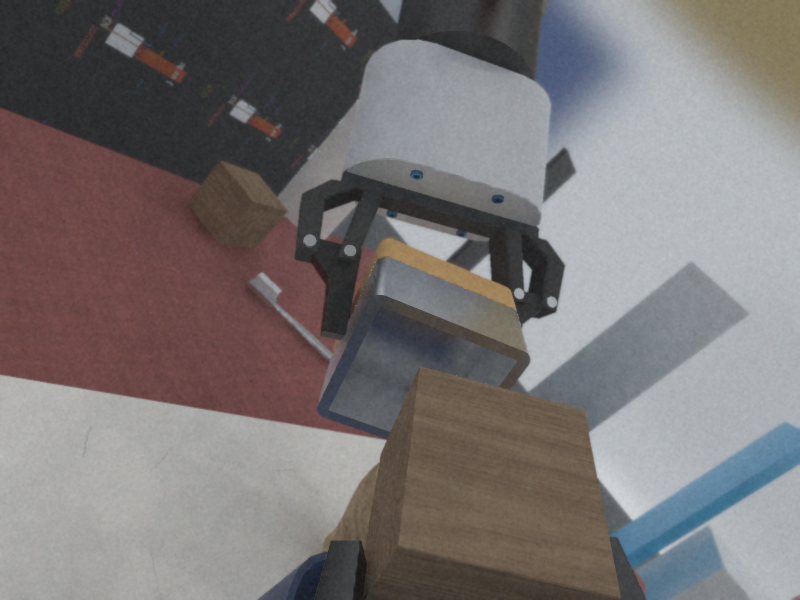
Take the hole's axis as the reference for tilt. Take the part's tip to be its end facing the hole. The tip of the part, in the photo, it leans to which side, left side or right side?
right
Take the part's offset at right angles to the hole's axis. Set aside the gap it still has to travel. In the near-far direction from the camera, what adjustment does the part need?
Move it nearer the camera.
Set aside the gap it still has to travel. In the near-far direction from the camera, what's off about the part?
It's too far from the camera.
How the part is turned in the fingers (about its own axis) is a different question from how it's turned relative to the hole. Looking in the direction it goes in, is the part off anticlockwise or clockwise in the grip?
clockwise
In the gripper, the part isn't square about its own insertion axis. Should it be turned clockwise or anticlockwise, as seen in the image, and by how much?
anticlockwise, 20.6°
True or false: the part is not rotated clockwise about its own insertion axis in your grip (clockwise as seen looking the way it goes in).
False
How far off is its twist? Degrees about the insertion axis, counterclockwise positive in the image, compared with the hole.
+8.5
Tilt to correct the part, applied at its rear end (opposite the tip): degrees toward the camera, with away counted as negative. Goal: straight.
9.9°
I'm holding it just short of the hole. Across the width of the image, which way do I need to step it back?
To the left.
